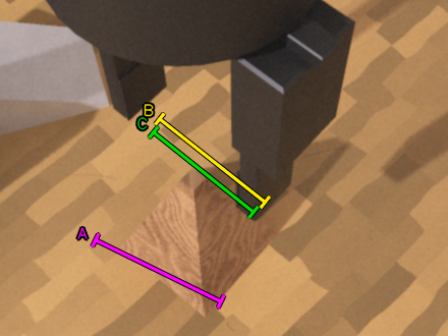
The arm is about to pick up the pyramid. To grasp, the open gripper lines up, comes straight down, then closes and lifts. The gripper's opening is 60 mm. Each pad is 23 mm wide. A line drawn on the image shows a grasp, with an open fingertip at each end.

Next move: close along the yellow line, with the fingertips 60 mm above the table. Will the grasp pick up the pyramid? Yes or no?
Yes
